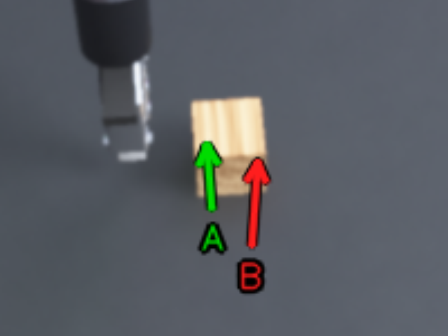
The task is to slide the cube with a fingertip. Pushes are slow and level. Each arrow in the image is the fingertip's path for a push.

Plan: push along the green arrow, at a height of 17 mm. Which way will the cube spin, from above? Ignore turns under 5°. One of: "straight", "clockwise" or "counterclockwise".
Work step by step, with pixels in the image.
The push goes from (211, 208) to (206, 145).
In the image, it goes mostly up.
The center of mass is at (228, 147).
The push's line passes left of the center of mass.
Pushing up, left of the center of mass, turns it clockwise.
Answer: clockwise
